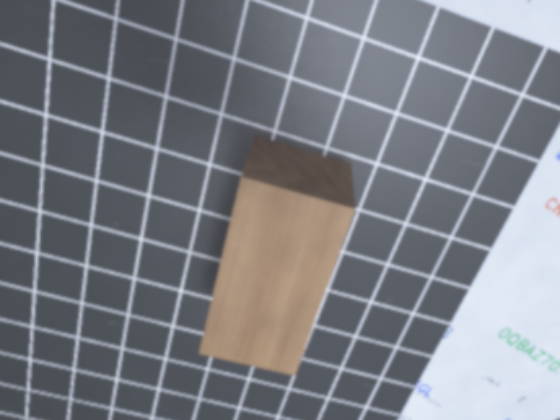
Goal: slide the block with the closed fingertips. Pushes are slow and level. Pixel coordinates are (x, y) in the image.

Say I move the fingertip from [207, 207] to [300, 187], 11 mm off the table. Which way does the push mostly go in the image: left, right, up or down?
right

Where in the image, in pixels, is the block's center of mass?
[275, 257]

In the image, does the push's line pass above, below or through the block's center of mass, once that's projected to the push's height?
Above it

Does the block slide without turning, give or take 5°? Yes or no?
No
